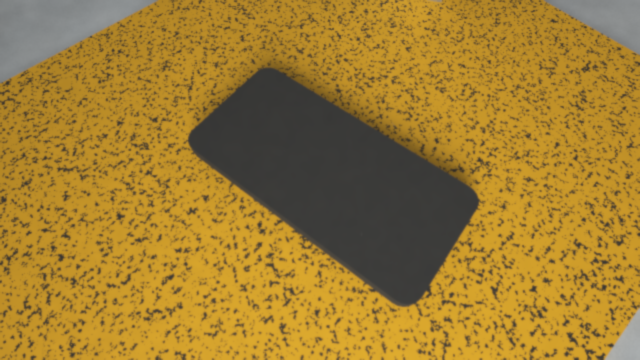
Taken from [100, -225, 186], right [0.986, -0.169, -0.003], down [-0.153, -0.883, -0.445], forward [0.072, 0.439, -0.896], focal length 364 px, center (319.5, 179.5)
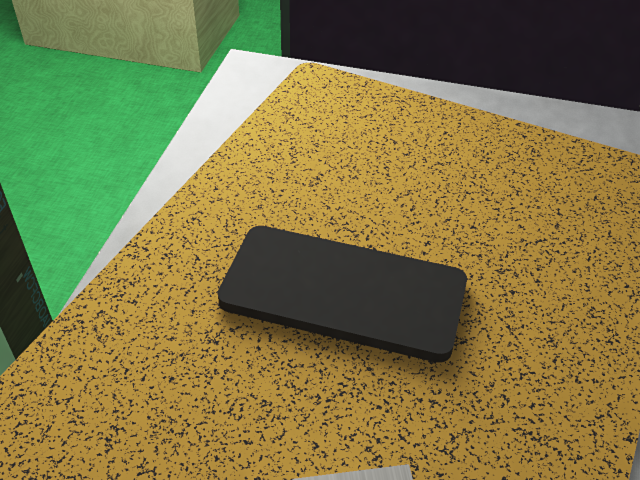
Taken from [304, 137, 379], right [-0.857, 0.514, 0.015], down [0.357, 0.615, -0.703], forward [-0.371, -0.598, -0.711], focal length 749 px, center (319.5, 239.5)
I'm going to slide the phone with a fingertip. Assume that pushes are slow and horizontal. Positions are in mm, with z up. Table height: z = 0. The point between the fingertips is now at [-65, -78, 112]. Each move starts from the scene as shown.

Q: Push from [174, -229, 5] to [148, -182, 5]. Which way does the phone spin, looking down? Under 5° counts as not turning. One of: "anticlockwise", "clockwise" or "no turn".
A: no turn

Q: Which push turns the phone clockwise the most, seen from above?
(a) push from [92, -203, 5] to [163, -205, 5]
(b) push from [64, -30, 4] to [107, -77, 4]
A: (b)

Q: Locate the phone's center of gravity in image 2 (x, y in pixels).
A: [343, 289]

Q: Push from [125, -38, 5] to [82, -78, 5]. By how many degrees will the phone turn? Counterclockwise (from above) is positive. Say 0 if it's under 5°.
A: 19

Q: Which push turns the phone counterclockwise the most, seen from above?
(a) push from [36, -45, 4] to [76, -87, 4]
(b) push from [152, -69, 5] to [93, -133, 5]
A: (b)
